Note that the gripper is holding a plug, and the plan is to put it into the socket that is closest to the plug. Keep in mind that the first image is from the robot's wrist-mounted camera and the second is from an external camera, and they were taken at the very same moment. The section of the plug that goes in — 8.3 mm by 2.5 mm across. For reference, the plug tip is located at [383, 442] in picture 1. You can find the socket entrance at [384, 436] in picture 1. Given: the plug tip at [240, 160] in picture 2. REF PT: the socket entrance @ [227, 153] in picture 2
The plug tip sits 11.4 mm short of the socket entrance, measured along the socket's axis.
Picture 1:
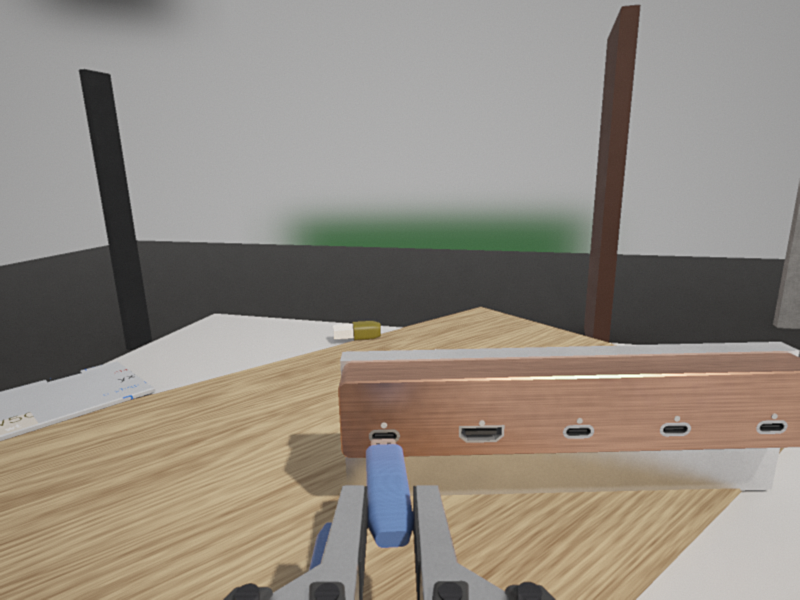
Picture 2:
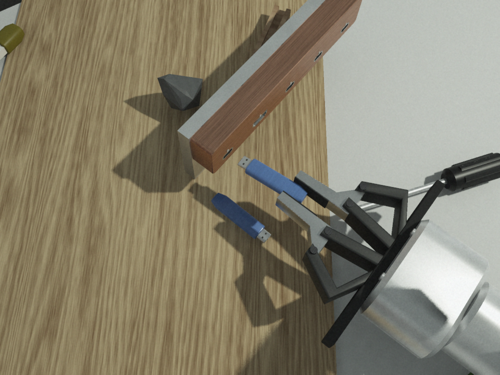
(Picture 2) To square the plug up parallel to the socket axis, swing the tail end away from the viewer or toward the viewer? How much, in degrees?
Away, 1°
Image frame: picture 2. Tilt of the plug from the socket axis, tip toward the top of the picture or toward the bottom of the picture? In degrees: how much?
Down, 5°
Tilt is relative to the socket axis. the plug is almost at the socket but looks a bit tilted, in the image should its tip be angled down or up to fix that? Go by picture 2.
its tip should be angled up.
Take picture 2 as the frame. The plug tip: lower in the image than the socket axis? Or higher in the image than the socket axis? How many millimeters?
Higher, 2 mm
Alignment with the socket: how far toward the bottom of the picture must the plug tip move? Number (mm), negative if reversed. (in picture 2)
2
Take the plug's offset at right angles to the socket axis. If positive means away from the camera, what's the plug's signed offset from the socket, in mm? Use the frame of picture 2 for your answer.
-4 mm
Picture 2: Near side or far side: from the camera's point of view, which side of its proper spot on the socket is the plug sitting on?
Near side
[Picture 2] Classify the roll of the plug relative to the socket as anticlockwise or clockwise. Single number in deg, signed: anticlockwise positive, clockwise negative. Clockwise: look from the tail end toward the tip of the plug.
-1
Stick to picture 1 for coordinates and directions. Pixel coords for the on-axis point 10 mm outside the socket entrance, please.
[383, 451]
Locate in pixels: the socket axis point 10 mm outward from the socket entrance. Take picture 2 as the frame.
[239, 162]
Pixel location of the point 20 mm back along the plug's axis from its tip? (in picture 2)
[266, 175]
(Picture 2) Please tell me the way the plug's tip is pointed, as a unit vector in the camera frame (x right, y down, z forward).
[-0.82, -0.51, 0.25]
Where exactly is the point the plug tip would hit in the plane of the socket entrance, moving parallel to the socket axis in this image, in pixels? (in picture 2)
[227, 150]
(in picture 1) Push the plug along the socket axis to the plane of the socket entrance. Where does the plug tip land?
[383, 425]
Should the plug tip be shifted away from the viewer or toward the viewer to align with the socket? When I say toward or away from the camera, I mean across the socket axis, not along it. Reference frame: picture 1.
Away
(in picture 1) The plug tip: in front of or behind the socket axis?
In front
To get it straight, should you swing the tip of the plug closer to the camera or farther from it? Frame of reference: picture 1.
closer
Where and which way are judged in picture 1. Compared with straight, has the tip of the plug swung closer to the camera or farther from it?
farther
